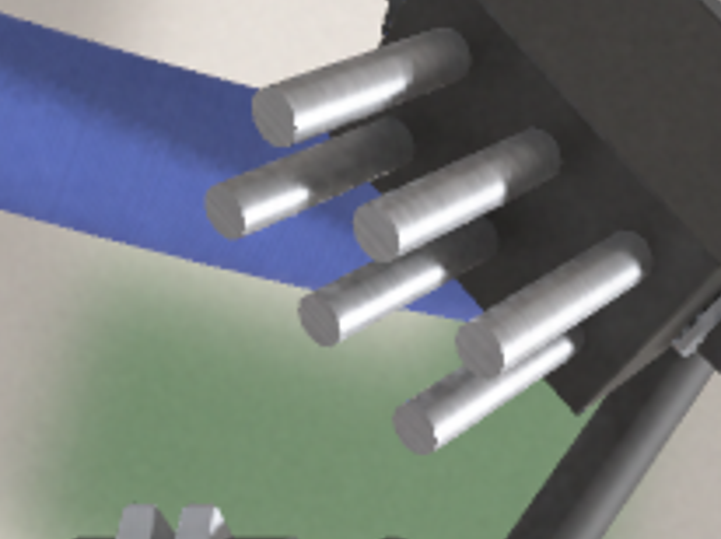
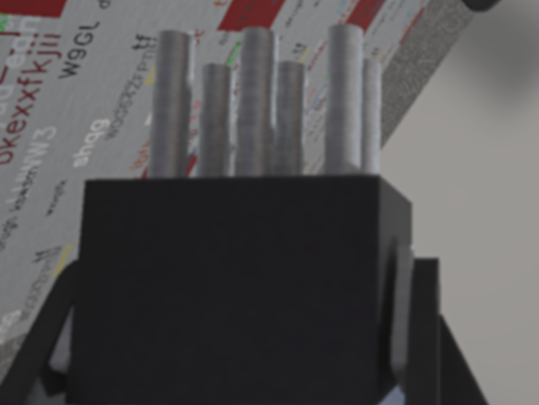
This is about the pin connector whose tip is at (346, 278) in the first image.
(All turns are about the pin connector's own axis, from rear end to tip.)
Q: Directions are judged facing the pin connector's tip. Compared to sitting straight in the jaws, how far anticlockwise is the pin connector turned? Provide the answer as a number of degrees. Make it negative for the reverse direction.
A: -4
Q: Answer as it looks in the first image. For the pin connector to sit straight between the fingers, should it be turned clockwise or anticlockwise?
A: Anticlockwise
